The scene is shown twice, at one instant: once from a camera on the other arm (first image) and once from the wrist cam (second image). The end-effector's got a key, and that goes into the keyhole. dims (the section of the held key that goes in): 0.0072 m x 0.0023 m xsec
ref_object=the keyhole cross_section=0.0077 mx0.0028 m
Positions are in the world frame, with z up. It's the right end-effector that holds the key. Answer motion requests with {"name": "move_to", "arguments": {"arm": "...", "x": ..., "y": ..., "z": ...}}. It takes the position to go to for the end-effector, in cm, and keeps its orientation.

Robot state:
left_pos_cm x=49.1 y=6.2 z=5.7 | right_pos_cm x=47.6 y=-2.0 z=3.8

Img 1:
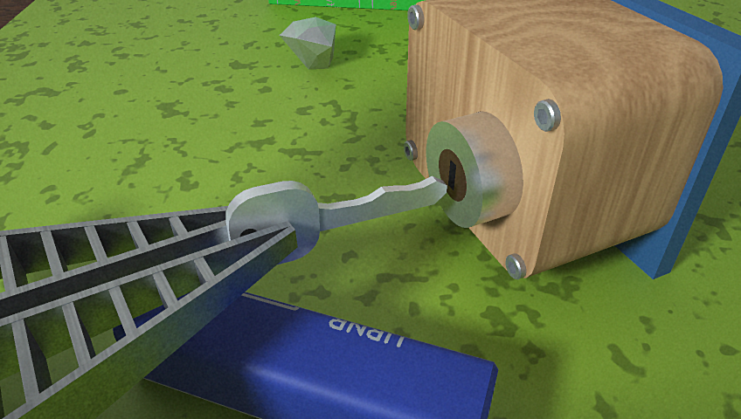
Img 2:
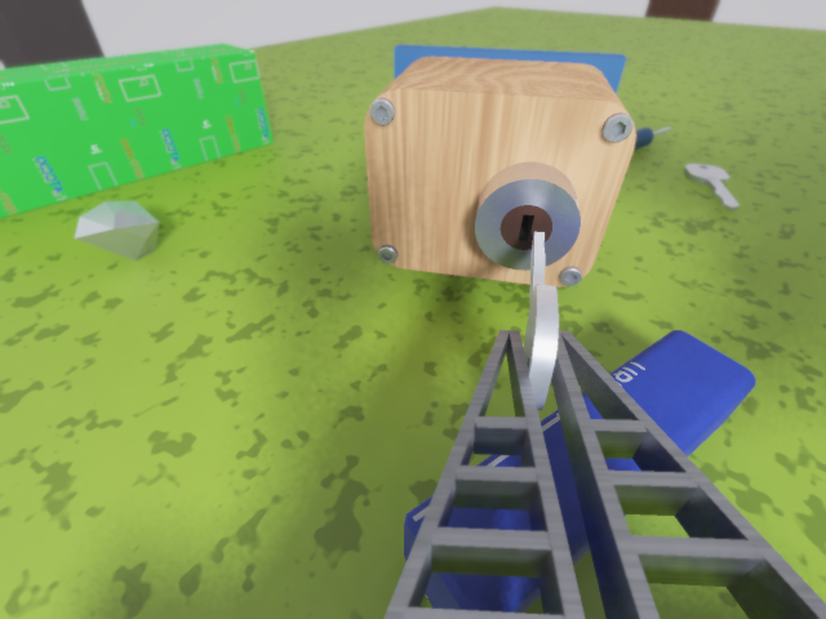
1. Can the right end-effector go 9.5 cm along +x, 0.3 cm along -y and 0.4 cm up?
{"name": "move_to", "arguments": {"arm": "right", "x": 57.1, "y": -2.3, "z": 4.2}}
